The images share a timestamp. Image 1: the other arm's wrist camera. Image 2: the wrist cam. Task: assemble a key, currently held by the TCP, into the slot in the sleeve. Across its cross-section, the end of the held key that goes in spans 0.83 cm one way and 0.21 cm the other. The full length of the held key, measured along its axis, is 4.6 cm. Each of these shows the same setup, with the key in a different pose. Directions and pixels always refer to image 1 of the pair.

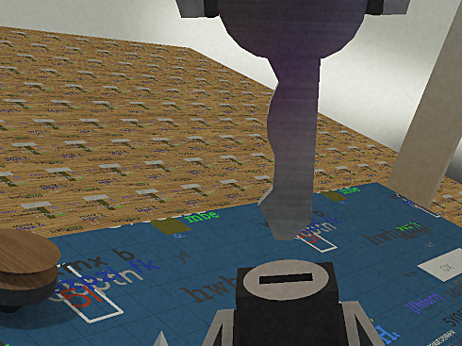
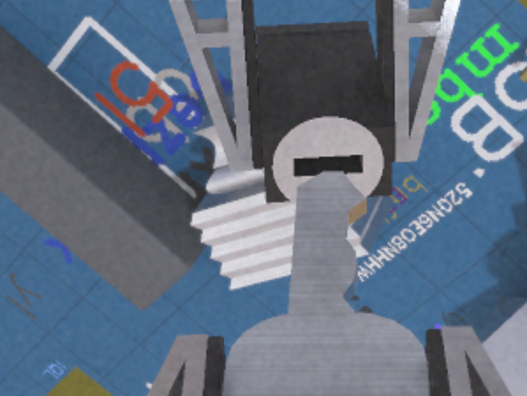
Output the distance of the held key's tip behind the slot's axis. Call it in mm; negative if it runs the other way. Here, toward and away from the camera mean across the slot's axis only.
-4
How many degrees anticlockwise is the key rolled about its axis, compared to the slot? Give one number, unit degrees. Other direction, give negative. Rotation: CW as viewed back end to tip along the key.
0
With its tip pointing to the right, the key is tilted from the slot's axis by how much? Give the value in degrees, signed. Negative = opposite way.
-5
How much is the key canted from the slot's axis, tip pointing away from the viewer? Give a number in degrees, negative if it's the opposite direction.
-1
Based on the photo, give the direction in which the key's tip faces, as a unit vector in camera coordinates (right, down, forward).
[-0.03, 0.89, 0.45]

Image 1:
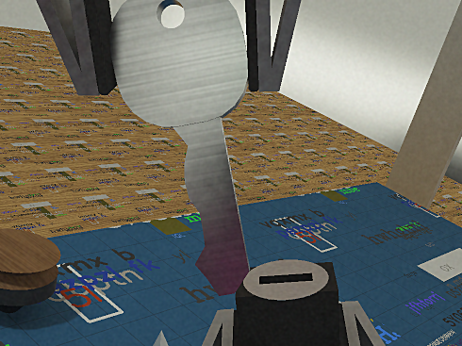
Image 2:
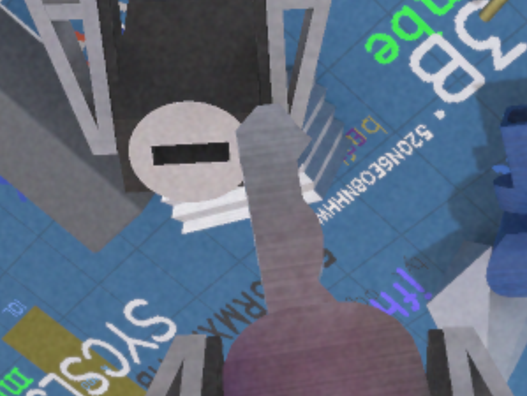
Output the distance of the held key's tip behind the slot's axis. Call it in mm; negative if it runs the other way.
-6
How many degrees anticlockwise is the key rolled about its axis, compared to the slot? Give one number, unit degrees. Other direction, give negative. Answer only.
0
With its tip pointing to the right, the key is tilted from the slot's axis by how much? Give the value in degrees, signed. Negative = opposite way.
5
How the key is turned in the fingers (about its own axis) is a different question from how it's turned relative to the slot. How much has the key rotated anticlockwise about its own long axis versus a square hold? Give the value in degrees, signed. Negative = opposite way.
-2
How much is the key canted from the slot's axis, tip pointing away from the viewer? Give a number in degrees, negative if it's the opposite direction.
-19
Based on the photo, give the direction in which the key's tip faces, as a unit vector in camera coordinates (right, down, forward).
[0.18, 0.97, 0.17]

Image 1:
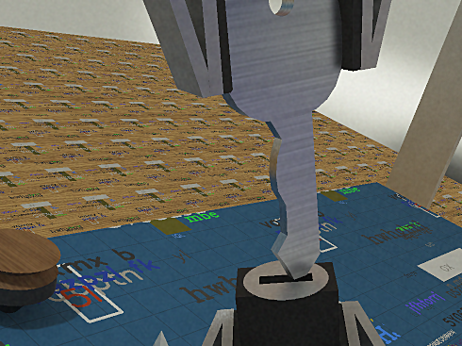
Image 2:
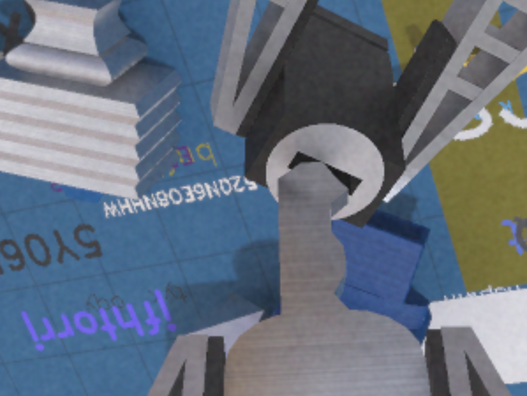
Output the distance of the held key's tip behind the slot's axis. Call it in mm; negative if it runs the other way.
0
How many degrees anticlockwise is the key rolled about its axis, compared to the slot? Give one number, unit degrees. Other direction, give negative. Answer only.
31
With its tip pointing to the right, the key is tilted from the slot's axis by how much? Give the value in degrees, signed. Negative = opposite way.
1
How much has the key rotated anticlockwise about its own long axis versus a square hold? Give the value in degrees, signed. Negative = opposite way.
0
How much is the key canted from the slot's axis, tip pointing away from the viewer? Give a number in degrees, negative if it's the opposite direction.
0
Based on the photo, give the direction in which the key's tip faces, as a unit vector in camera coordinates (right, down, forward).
[0.08, 0.88, 0.47]

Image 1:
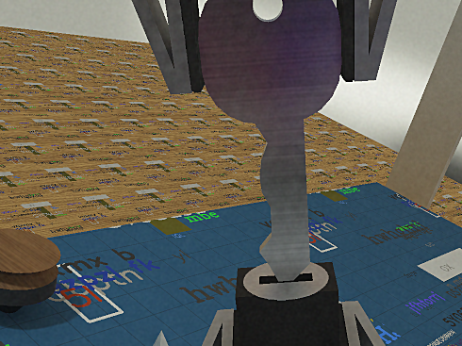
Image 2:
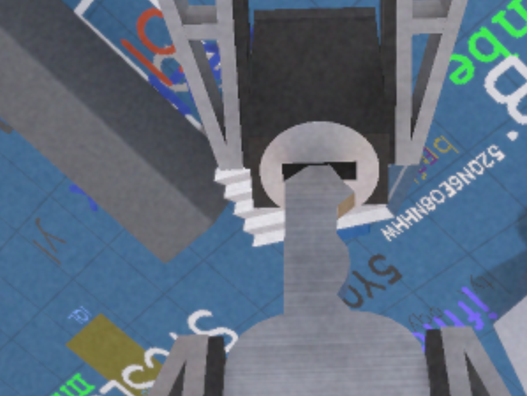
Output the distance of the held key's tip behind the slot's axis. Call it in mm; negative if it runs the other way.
0
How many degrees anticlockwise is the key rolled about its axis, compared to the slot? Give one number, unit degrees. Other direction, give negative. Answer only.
0
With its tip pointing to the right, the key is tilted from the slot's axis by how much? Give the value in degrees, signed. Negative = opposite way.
0
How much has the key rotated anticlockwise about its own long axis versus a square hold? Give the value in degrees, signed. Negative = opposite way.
0
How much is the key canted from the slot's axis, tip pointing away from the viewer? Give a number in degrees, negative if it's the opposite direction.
0
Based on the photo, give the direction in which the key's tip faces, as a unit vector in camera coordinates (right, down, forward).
[0.06, 0.88, 0.47]

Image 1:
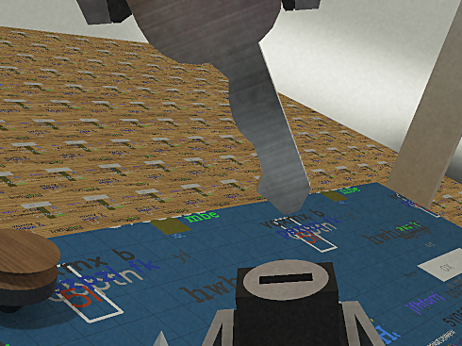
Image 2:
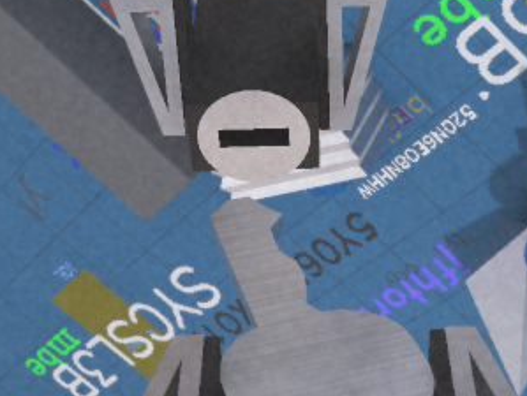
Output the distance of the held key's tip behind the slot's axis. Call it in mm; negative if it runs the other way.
2
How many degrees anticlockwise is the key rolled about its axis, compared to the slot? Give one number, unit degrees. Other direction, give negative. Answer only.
0
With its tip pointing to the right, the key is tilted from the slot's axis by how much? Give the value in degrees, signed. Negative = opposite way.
16
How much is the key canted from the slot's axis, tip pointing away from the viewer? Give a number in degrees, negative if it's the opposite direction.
9
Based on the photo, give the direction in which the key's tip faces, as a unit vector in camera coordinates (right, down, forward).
[0.33, 0.75, 0.58]
